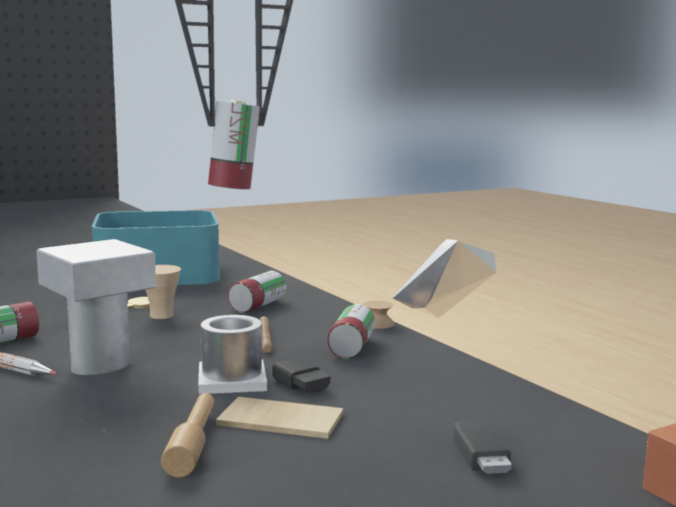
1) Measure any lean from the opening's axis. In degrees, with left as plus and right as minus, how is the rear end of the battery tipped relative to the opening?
-6.9°

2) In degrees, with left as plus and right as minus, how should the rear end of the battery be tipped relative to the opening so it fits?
+6.9°

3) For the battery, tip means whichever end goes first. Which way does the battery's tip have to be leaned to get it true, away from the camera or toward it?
Away
